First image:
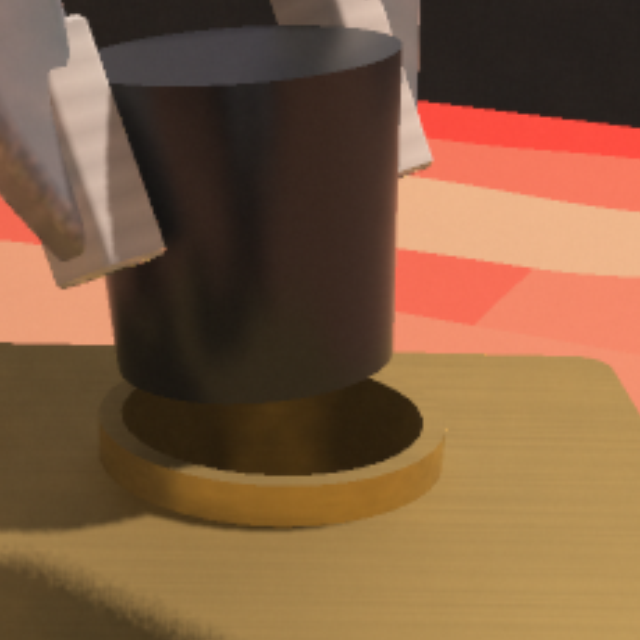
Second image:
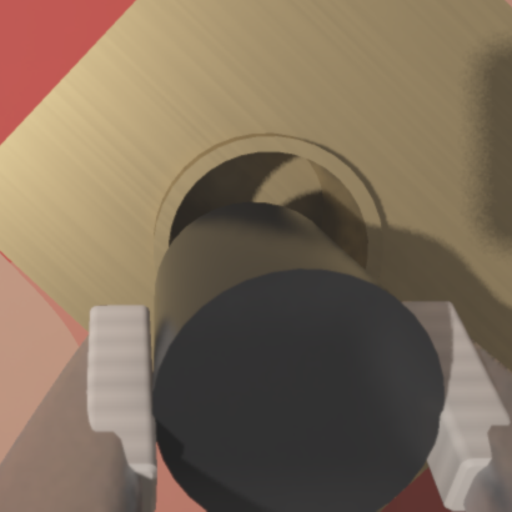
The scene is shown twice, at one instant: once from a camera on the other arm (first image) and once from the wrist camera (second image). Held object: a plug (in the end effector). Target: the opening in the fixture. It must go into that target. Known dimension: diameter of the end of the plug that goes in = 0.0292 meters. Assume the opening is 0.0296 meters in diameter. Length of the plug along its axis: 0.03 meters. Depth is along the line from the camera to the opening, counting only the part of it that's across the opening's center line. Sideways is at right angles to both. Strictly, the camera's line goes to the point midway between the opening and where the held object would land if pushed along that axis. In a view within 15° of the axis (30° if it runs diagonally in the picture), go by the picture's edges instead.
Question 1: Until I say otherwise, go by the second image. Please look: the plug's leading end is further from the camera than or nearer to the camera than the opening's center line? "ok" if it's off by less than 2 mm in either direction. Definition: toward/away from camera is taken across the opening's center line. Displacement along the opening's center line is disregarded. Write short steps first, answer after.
The second image: leading end at (249, 293), opening at (267, 249)
The first image: leading end at (255, 354), opening at (272, 413)
Let g be the gap along the axis, d the offset away from the second image's camera, and s the offset to the right in the second image
s ≈ -5.1 mm
In the second image it looks 4.3 mm out along the axis: 0.29 g + 0.95 d + 0.07 s = 4.3
In the first image it looks 5.8 mm out along the axis: 0.93 g + 0.12 d - 0.36 s = 5.8
Solving: g = 3.8 mm, d = 3.7 mm
Answer: Further
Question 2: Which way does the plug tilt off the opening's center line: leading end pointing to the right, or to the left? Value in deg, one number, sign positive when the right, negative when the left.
-1
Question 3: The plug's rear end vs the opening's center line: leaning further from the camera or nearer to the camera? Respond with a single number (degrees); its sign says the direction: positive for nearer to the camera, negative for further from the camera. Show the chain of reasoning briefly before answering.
Leading end at (249, 293)
20 mm back along its center line: (279, 362)
If it were straight, that would be at (270, 348)
The difference has a component of 16.4 px further from the camera
At about 8.2 px/mm, that's 16.4 / 8.2 = 2.0 mm
Its rear end leans asin(2.0 / 20) = 6° that way, so its leading end points nearer to the camera
Answer: -6
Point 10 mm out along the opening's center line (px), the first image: (276, 317)
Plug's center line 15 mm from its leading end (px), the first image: (246, 208)
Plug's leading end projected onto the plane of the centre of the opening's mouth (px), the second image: (246, 285)
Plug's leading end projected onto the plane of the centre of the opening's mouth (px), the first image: (254, 390)
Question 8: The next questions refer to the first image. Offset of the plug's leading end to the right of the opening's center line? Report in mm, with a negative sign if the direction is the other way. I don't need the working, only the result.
-1.9
